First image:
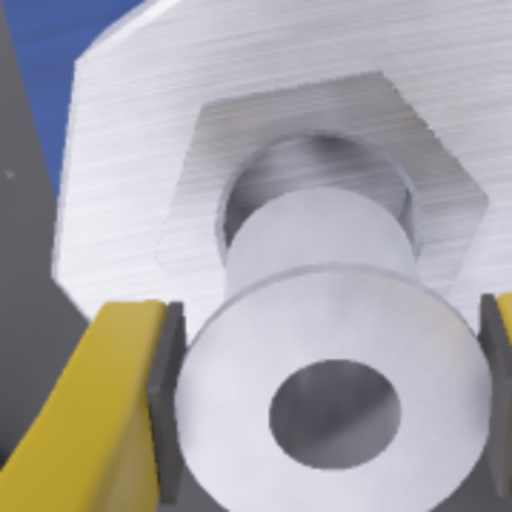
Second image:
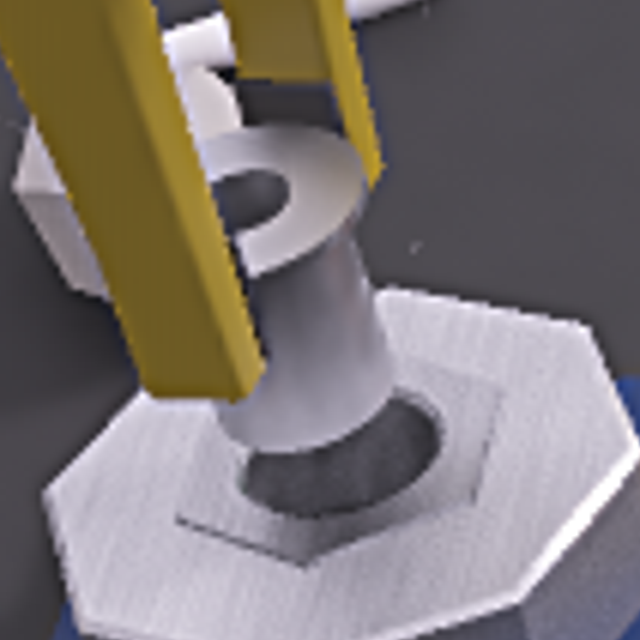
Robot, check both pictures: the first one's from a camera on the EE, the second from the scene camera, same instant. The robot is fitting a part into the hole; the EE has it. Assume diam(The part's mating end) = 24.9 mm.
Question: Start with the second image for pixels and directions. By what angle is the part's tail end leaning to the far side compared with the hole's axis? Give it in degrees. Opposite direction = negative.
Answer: -1

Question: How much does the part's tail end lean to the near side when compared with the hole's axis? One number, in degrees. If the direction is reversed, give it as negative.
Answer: 1

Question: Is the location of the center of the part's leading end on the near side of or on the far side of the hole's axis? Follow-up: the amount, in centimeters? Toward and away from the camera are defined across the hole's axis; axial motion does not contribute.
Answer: 0.1 cm to the far side

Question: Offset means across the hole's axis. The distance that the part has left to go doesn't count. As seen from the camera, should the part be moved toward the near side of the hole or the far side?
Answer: near

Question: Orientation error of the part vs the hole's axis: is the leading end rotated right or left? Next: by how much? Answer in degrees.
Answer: 3 deg right

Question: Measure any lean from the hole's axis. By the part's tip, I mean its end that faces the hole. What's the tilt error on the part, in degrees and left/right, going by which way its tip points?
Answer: 3° right

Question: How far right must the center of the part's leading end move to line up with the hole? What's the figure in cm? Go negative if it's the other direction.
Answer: 0.2

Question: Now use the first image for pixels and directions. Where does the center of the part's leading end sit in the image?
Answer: [320, 276]

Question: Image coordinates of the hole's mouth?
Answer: [319, 231]

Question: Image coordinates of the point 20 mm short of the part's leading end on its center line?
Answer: [328, 355]

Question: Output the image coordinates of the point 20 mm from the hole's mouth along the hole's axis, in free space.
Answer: [319, 294]

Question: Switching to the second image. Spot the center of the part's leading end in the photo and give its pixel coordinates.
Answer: [307, 391]

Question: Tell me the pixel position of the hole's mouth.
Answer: [339, 449]

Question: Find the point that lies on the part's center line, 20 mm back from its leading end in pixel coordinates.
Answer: [265, 276]

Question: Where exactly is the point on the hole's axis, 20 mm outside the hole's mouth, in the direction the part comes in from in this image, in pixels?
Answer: [306, 332]

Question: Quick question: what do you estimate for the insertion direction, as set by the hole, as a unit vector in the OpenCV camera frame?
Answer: [0.14, 0.81, 0.57]

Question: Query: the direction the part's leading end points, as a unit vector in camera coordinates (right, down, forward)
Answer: [0.18, 0.78, 0.60]

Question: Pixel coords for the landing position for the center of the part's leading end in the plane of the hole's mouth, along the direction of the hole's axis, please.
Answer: [324, 449]

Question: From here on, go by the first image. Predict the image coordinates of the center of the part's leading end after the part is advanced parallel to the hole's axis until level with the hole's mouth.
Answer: [320, 246]
